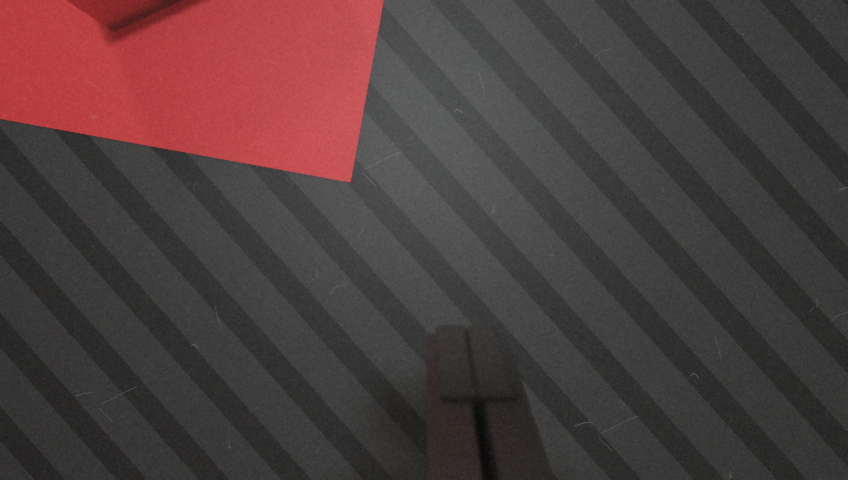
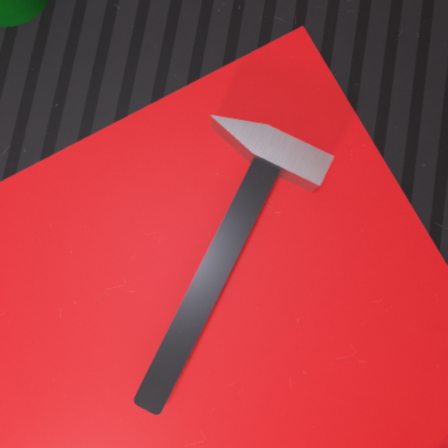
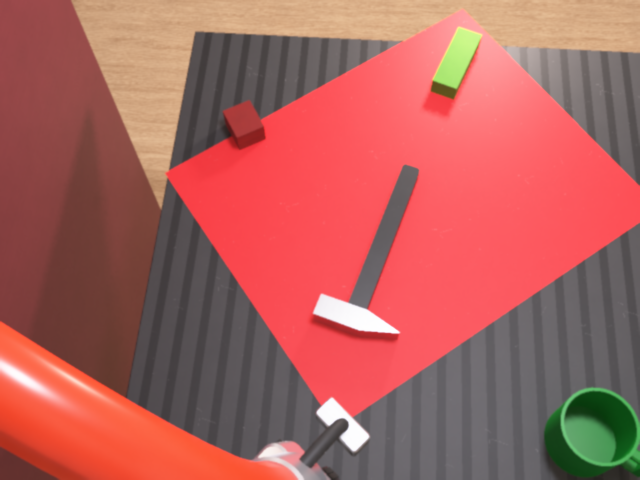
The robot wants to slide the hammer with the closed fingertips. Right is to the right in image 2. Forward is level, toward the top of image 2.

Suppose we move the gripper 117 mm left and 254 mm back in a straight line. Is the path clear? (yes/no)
yes
